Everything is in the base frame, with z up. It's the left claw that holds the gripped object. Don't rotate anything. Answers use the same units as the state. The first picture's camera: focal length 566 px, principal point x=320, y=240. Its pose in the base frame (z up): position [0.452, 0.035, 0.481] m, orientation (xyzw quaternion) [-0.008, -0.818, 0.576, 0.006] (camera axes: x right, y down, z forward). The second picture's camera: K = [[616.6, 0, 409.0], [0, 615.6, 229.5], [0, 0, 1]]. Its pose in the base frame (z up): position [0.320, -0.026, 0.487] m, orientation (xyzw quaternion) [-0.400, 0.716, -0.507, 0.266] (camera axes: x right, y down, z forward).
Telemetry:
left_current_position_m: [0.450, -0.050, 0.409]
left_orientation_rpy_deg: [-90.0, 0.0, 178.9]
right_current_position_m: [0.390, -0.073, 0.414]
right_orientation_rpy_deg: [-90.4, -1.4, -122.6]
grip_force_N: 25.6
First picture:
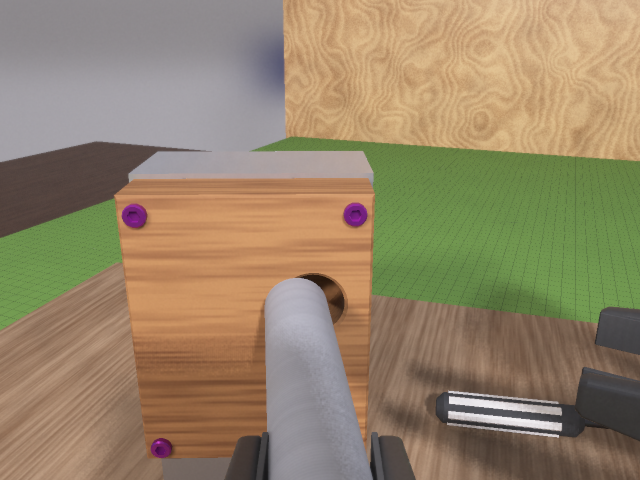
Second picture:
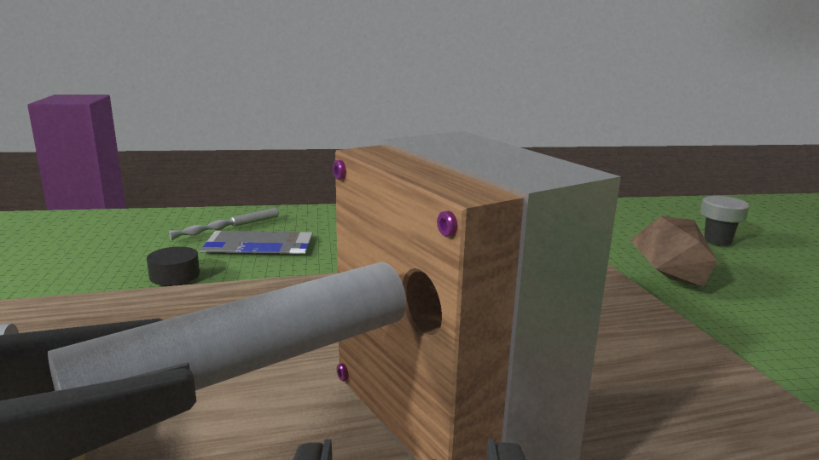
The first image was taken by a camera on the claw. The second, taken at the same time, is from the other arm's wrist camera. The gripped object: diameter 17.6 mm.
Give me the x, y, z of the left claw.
[0.450, -0.050, 0.409]
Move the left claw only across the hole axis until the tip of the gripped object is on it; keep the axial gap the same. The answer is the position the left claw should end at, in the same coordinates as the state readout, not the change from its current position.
[0.445, -0.050, 0.405]
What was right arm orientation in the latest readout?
[-90.4, -1.4, -122.6]
